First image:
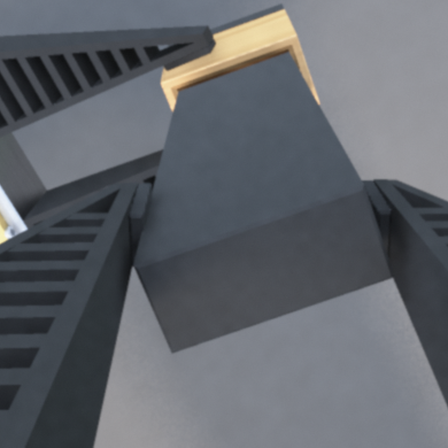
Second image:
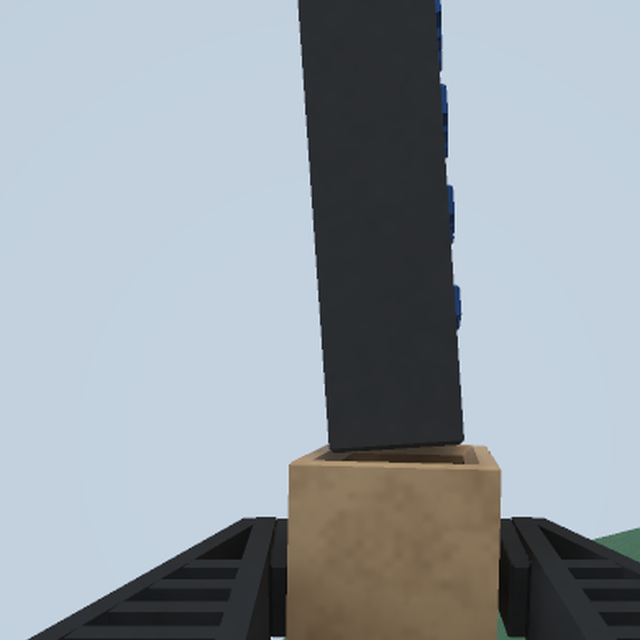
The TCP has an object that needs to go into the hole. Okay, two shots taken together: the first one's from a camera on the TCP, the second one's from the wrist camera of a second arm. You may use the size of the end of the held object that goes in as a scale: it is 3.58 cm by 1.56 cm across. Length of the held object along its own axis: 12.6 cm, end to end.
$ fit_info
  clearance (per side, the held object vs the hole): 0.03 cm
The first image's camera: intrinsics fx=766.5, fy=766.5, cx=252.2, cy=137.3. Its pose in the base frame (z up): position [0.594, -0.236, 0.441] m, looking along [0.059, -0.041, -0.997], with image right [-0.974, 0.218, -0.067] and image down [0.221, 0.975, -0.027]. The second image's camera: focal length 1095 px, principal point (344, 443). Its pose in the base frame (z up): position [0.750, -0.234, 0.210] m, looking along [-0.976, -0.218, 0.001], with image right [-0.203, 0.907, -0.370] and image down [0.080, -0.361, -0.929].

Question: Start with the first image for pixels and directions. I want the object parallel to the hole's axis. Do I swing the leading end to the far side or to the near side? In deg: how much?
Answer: near side, 5.3 deg
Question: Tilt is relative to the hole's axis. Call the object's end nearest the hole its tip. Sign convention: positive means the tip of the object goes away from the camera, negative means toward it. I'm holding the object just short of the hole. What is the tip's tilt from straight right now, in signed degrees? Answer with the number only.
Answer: 5.3
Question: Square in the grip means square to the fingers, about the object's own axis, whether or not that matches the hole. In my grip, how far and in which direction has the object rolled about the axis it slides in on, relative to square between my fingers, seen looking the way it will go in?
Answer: 19.6° counterclockwise
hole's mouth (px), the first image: (241, 94)
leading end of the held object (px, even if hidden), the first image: (242, 95)
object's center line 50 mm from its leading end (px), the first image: (247, 137)
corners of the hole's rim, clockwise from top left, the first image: (176, 90), (288, 50), (305, 98), (195, 136)
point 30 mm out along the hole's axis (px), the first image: (245, 126)
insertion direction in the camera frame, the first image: [-0.05, -0.35, 0.94]
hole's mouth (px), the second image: (402, 452)
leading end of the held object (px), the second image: (403, 443)
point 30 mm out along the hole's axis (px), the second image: (407, 221)
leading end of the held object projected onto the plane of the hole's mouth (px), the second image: (402, 452)
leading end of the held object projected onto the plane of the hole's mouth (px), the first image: (242, 94)
